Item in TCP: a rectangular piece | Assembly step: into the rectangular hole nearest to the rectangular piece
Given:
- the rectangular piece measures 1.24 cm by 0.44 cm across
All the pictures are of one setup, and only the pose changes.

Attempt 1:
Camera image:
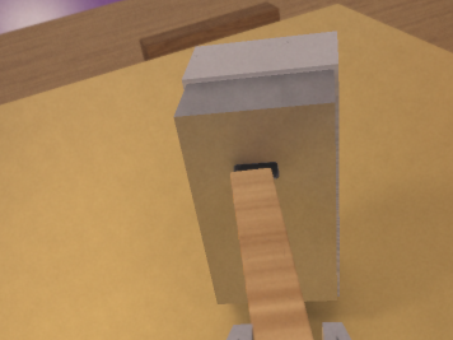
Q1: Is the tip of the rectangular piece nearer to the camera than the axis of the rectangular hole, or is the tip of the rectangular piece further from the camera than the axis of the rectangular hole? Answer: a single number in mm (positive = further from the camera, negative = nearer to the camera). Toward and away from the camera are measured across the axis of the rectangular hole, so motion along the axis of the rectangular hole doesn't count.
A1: 0.4
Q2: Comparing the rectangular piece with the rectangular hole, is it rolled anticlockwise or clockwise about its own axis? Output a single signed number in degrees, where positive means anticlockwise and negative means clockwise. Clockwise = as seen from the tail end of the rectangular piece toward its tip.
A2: -3
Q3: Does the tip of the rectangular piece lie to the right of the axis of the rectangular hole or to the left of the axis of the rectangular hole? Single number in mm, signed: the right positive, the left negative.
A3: -1.4
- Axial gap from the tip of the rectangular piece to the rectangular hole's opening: 1.9 mm

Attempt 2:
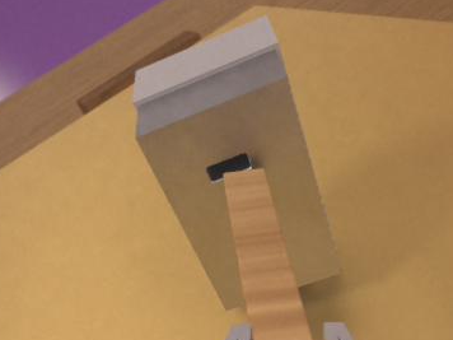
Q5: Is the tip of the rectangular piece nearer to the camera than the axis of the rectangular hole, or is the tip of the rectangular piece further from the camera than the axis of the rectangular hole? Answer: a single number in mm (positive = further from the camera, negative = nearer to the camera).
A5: 1.9
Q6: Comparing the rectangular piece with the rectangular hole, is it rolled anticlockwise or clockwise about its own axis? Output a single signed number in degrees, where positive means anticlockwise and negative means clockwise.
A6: -15
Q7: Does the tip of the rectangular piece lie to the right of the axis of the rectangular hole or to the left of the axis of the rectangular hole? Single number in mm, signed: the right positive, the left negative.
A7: 4.1
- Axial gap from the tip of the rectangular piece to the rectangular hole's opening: 3.1 mm

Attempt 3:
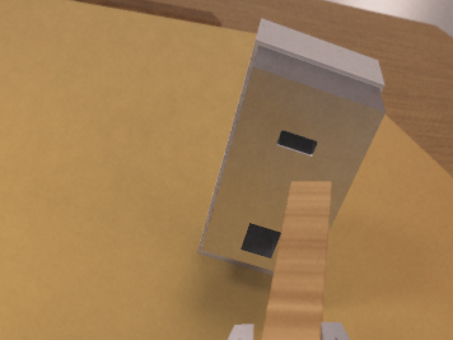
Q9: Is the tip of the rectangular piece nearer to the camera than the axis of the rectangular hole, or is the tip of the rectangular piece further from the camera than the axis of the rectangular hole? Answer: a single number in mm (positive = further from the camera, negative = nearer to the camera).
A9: 0.4
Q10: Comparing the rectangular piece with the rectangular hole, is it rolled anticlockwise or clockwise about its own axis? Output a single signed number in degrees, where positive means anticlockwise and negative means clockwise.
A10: 20
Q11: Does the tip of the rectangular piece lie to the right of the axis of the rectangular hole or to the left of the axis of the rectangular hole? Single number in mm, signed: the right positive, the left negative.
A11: 4.8
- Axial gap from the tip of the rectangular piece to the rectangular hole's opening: 30.1 mm

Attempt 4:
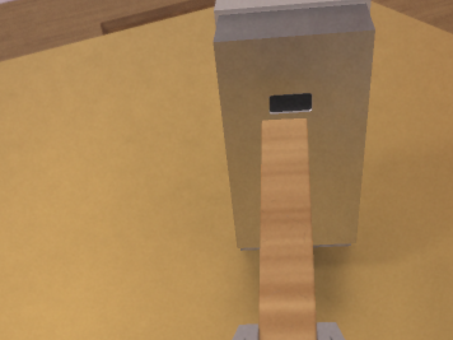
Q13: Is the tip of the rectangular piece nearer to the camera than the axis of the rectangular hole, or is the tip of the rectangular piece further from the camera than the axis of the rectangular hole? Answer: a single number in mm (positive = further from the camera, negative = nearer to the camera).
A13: -3.6
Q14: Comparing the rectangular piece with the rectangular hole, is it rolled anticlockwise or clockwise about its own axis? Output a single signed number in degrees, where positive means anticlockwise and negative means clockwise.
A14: -1
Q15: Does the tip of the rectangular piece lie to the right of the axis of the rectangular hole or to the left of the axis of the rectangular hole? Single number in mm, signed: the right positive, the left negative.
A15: -1.9
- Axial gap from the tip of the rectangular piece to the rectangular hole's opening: 20.6 mm

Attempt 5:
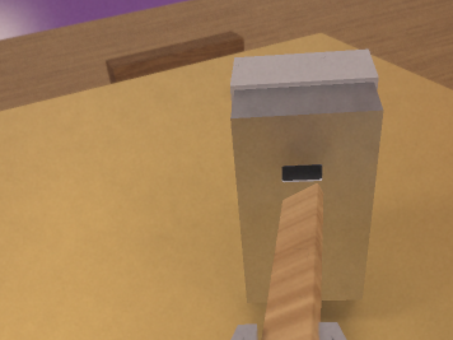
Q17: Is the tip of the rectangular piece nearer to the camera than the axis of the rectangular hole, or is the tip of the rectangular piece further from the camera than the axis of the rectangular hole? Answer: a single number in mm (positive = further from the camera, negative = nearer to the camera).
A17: 1.7
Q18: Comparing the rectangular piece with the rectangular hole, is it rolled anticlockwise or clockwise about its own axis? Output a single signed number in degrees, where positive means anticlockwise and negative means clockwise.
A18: 27
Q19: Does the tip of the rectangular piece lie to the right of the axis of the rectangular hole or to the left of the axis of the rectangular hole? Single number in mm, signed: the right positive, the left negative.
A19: -0.2
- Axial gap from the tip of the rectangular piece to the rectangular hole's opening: 11.4 mm

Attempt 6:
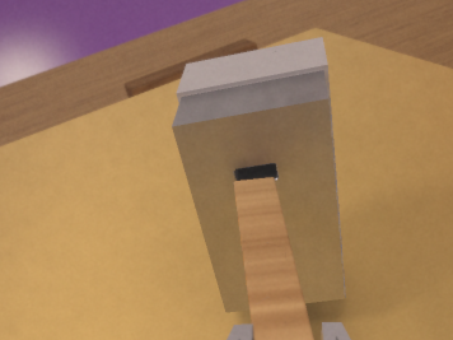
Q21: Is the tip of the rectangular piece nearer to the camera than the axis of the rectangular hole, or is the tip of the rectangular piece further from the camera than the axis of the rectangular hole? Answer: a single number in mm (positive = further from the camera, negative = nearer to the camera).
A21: 1.6
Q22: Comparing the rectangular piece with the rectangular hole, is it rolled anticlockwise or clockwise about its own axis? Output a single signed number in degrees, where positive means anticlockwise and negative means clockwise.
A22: -7
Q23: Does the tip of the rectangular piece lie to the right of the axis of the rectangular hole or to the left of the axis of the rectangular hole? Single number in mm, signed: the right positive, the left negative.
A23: -0.4
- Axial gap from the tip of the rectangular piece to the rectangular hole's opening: 3.6 mm

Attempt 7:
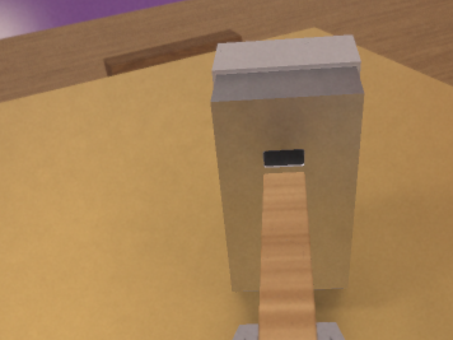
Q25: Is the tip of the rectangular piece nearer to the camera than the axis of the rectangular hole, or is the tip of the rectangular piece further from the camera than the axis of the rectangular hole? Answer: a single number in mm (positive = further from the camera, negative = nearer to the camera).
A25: 0.0
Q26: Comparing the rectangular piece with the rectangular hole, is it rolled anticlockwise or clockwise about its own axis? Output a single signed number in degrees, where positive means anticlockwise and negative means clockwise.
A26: 0
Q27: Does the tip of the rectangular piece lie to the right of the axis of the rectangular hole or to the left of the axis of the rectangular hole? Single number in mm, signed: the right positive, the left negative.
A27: 0.0
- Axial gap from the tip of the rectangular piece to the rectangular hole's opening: 13.0 mm

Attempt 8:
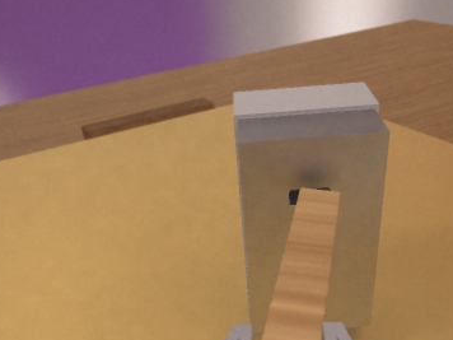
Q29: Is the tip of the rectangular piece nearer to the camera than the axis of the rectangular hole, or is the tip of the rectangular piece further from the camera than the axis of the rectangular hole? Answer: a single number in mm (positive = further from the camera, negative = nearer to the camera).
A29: -2.4
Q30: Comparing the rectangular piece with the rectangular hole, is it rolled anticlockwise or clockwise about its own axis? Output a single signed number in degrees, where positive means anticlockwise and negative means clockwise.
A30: -6
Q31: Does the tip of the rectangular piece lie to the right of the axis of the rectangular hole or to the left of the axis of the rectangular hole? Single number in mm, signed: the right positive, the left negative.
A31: 3.2
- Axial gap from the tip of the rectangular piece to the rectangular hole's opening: 6.3 mm
